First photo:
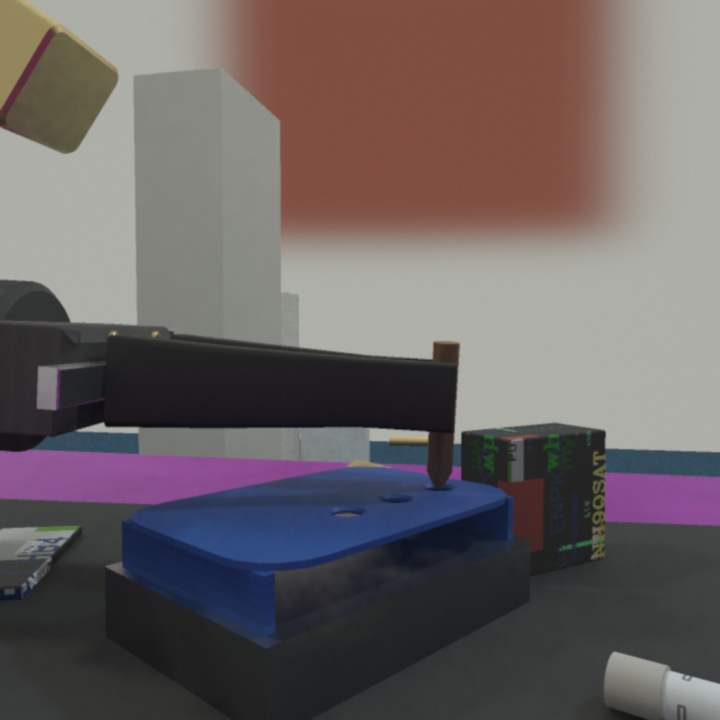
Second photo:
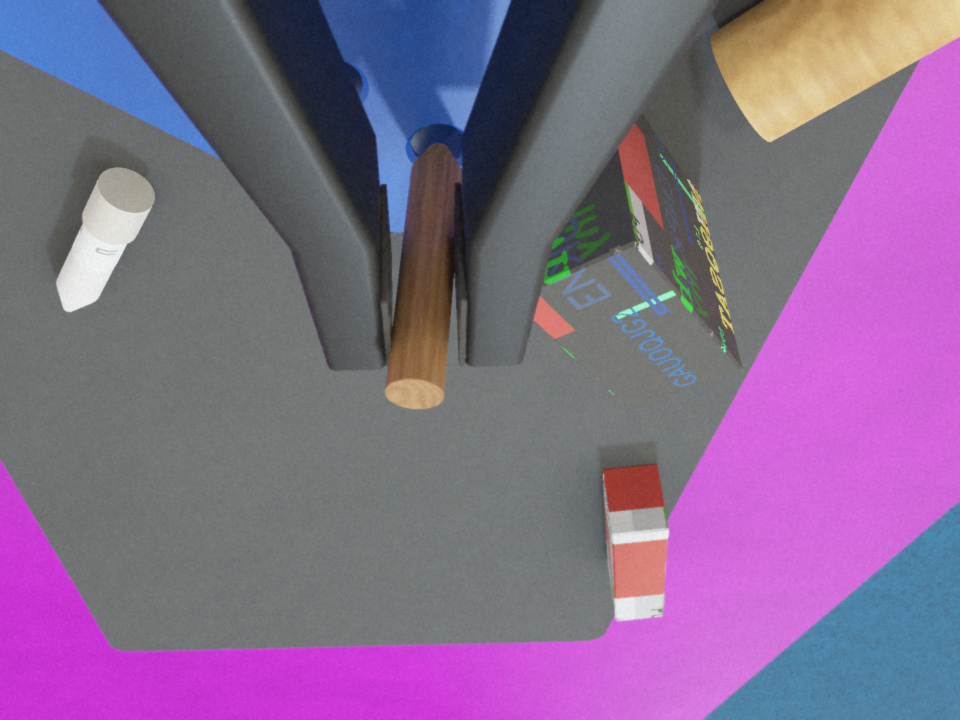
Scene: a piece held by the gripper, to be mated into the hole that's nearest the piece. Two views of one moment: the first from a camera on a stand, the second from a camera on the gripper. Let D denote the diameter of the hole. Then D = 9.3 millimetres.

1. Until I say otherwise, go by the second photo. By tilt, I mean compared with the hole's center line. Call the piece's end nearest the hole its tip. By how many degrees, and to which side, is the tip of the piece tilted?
6° to the right
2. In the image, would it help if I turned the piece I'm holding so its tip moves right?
No
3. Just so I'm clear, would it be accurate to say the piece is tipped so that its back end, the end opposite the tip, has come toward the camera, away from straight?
No
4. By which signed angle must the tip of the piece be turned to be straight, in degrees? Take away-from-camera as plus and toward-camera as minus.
+3°
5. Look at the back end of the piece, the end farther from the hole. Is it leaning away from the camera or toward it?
Away
